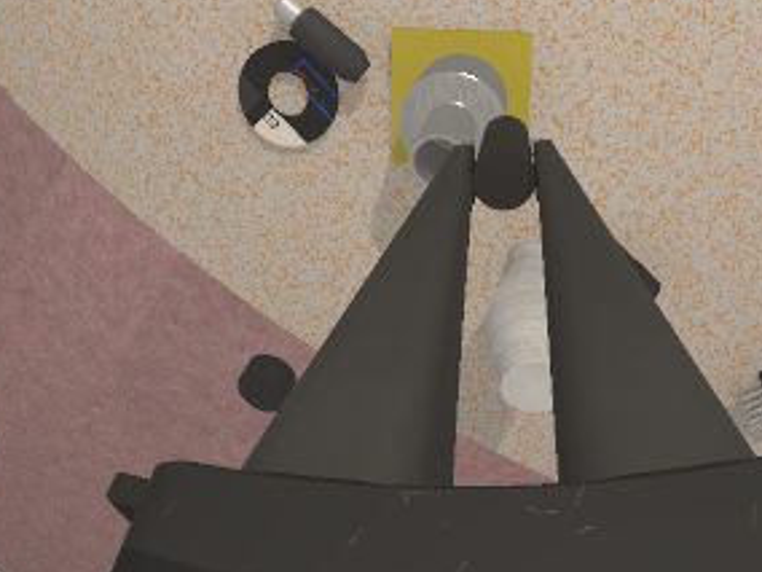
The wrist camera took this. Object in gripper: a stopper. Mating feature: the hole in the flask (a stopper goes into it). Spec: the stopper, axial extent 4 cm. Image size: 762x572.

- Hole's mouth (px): (438,162)
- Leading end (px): (506,137)
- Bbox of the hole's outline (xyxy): [413, 138, 463, 185]
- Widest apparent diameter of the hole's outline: 50 px
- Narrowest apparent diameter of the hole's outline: 46 px
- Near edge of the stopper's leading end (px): (511,115)
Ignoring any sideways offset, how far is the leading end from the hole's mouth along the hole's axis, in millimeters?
Hard to tell from this far: about 0 to 15 mm. A closer look would settle it.
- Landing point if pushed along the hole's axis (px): (506,136)
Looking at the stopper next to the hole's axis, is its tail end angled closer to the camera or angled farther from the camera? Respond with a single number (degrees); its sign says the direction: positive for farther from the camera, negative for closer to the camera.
0
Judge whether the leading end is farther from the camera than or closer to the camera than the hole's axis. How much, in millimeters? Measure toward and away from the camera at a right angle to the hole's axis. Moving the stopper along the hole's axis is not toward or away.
Closer, 14.7 mm
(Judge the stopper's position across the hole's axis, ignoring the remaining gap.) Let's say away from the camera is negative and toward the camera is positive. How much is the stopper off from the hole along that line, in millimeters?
+14.7 mm
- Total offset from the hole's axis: 25.5 mm
